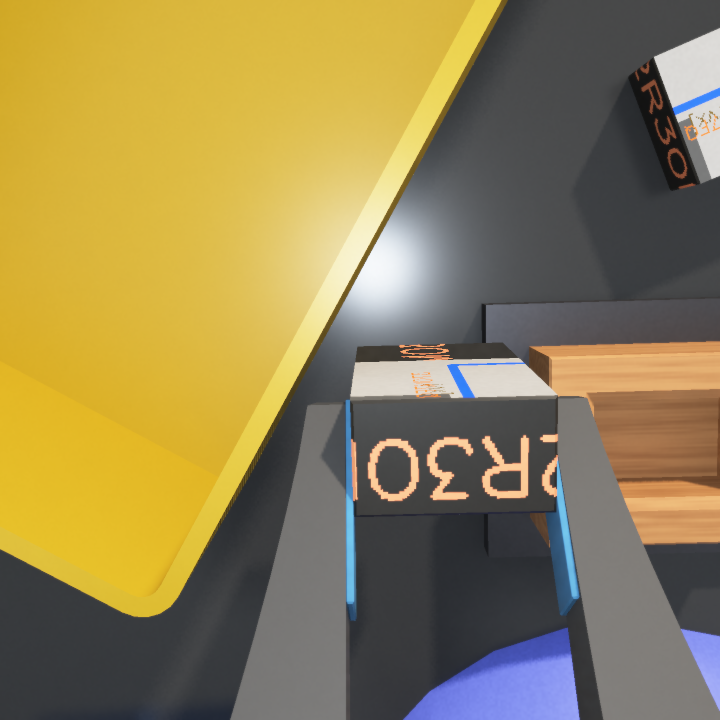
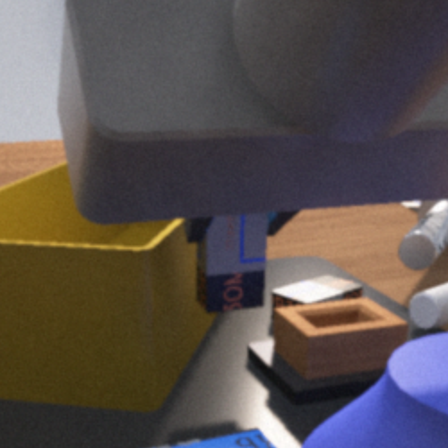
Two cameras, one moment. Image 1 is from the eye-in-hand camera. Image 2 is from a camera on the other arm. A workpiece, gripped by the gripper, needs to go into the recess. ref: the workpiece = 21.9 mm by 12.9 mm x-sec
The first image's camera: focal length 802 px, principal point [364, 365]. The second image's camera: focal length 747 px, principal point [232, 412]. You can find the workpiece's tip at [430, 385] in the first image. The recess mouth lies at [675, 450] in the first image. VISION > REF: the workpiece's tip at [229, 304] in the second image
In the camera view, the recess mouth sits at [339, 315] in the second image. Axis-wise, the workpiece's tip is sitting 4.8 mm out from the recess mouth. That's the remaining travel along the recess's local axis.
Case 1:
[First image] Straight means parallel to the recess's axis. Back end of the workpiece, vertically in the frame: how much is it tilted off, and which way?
3°, down

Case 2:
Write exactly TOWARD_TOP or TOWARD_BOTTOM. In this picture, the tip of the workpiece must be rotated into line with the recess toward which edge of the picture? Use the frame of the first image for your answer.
TOWARD_BOTTOM

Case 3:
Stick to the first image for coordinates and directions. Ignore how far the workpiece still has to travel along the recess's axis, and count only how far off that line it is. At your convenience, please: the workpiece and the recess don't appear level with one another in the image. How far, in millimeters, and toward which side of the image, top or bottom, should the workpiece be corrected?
Toward the bottom, 11.1 mm

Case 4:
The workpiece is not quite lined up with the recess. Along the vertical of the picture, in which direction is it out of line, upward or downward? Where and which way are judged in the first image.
Upward
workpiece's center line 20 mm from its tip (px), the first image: [440, 417]
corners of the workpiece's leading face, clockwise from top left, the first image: [357, 346], [502, 342], [502, 425], [360, 428]
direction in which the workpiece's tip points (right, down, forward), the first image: [0.01, -0.18, 0.98]
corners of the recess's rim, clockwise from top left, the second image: [300, 312], [359, 305], [380, 318], [318, 326]
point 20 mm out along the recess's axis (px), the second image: [343, 263]
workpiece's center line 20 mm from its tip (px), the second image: [230, 251]
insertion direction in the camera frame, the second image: [-0.01, 0.89, 0.45]
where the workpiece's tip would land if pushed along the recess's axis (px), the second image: [229, 316]
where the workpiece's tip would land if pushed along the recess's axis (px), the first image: [428, 381]
